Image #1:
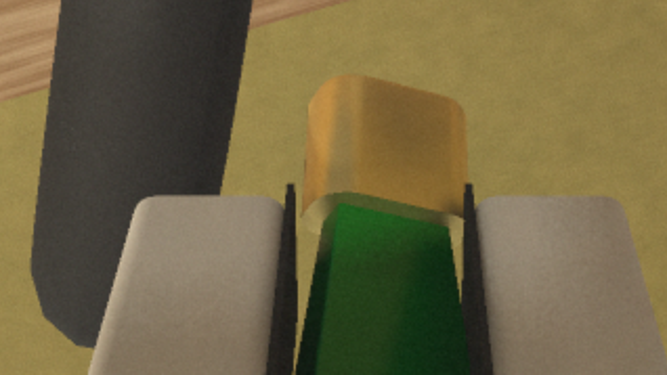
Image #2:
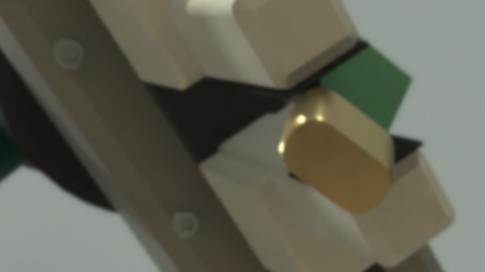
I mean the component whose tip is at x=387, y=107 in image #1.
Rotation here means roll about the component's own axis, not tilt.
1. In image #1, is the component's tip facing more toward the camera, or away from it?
away

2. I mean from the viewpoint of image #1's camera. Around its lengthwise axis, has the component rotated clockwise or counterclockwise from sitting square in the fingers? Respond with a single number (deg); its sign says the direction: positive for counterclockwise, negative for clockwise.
-23.8

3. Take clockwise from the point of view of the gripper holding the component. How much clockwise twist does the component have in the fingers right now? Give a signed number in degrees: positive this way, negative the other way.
+23.8

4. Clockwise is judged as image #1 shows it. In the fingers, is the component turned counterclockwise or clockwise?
clockwise

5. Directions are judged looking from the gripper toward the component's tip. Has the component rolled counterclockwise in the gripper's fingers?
no
